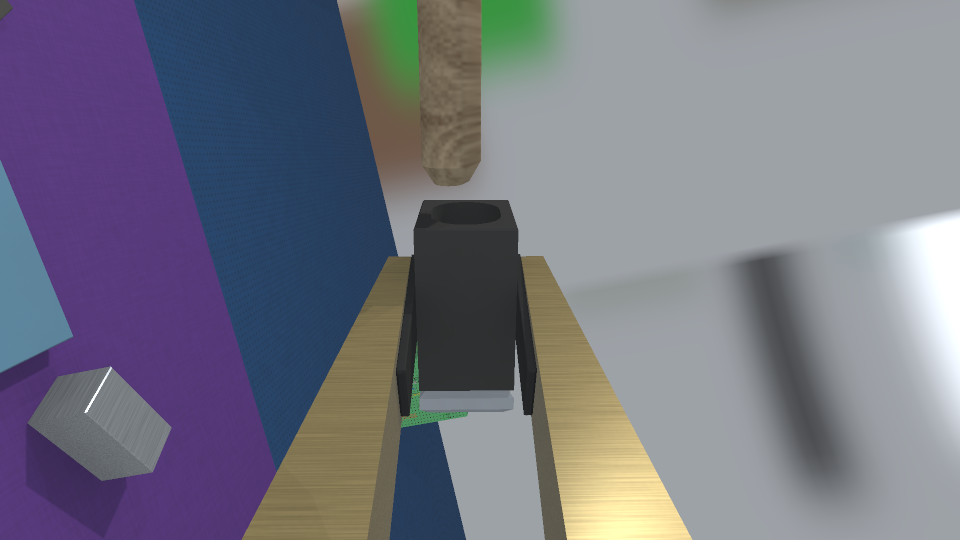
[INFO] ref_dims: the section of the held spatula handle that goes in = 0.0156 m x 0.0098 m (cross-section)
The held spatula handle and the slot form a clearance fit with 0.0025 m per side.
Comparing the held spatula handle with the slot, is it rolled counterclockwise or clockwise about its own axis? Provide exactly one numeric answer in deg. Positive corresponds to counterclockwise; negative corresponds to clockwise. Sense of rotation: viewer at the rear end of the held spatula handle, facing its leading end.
-22
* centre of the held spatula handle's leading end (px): [452, 182]
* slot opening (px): [465, 212]
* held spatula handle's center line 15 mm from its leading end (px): [451, 107]
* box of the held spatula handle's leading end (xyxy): [434, 178, 469, 186]
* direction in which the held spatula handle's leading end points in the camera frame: [0.00, 0.94, 0.33]
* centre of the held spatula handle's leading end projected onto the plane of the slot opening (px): [452, 214]
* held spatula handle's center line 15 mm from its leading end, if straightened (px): [451, 107]
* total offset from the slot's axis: 3.4 mm
